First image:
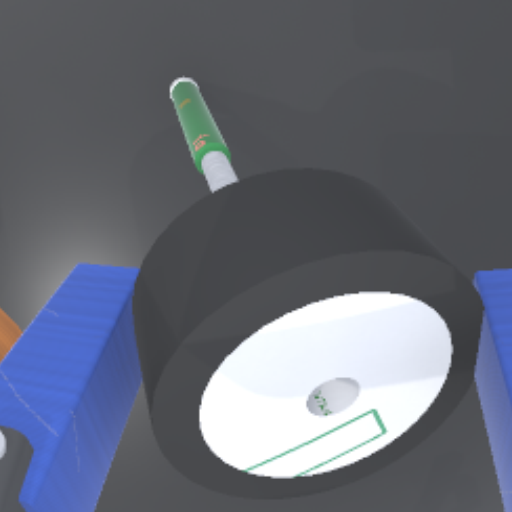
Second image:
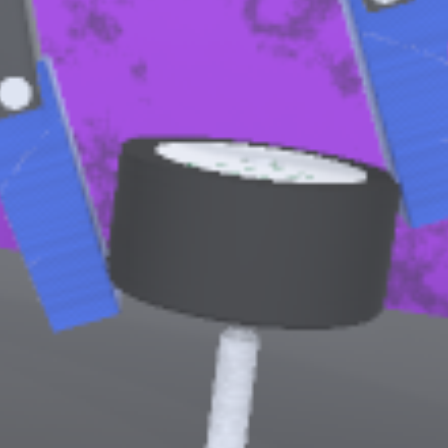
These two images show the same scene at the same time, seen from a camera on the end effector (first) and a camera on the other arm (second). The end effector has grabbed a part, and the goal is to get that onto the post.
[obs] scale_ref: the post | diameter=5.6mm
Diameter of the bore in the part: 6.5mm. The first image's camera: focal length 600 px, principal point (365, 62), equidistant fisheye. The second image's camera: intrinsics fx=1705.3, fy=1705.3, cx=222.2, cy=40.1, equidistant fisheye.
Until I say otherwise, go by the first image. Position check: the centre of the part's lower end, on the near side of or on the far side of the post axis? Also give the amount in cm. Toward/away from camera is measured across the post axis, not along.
0.2 cm to the near side
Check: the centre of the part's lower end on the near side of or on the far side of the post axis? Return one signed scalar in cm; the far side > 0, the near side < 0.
-0.2
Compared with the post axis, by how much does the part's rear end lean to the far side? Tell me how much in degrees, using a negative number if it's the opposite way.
1
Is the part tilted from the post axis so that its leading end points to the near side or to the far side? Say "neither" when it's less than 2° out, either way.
neither
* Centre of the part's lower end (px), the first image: (281, 298)
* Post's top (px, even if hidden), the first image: (272, 286)
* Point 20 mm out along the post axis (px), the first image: (319, 378)
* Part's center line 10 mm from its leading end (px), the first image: (305, 345)
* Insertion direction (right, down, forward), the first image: [-0.40, -0.26, 0.88]
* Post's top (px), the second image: (240, 328)
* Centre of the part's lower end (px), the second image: (244, 292)
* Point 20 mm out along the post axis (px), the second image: (257, 193)
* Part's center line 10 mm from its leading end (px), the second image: (253, 226)
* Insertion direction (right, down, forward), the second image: [-0.12, 0.99, 0.05]
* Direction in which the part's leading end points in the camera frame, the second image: [-0.13, 0.99, 0.08]
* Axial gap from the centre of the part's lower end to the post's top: 0.5 cm
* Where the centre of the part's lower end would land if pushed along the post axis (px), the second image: (240, 325)
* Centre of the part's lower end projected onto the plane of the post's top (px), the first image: (271, 278)
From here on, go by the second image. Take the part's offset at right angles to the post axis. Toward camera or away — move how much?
2 mm toward the camera.
